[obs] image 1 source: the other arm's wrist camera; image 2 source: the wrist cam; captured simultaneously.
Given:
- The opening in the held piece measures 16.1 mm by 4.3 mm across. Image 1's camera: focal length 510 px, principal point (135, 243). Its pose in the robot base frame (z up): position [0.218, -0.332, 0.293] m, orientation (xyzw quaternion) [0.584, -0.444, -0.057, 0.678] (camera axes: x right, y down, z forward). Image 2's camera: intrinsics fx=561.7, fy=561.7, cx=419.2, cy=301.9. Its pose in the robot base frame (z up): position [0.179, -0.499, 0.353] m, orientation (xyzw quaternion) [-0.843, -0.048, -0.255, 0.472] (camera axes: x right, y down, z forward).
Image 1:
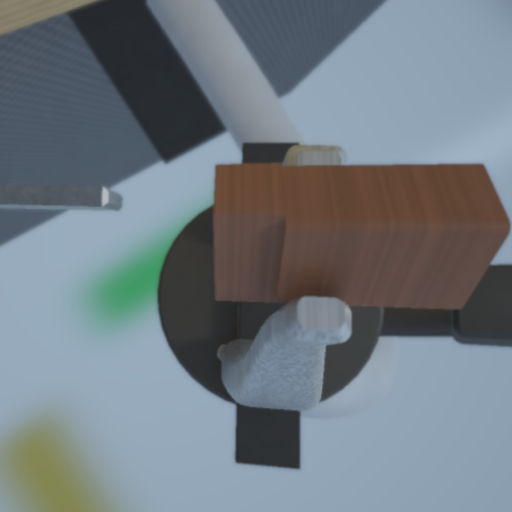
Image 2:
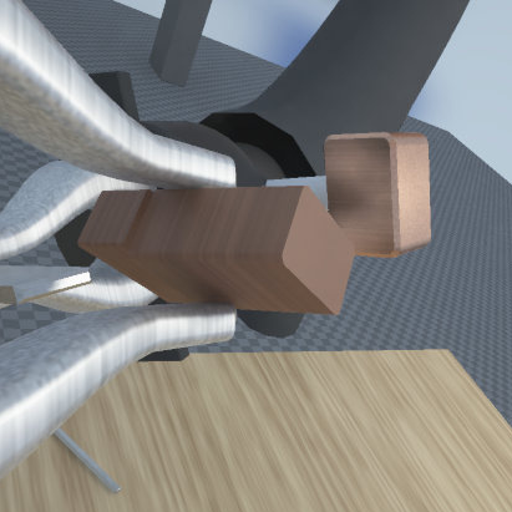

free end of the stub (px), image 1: (116, 199)
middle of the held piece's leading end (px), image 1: (214, 236)
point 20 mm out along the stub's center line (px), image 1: (231, 202)
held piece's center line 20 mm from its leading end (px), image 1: (343, 237)
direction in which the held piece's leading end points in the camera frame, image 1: [-0.98, -0.01, 0.18]
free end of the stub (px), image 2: (58, 284)
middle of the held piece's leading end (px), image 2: (137, 250)
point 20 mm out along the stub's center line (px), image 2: (136, 287)
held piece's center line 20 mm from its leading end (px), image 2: (228, 252)
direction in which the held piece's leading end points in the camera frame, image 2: [-0.94, -0.05, 0.33]
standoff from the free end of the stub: 17.4 mm
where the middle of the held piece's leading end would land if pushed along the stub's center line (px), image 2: (69, 250)
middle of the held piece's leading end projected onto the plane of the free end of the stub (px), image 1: (110, 232)
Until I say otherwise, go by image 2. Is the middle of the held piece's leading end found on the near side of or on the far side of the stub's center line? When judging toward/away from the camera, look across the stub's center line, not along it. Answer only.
far side
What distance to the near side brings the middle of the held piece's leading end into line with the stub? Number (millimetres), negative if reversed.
2.4
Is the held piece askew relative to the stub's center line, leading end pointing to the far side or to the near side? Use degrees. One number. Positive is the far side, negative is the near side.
-2
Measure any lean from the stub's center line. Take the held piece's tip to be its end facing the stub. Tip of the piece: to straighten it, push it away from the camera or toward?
Away
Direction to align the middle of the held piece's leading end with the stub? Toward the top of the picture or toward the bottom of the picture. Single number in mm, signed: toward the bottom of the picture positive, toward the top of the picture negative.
6.6
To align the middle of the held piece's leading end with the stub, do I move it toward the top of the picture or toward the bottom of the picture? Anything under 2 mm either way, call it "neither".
down
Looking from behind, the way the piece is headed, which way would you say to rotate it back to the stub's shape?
Counterclockwise.
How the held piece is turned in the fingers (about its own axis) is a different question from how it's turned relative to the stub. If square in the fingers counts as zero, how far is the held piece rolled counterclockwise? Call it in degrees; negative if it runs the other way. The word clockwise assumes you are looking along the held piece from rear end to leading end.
-27
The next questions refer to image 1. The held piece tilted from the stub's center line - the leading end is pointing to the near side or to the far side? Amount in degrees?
2° to the far side
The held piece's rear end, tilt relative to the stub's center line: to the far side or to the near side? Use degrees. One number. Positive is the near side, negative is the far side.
2
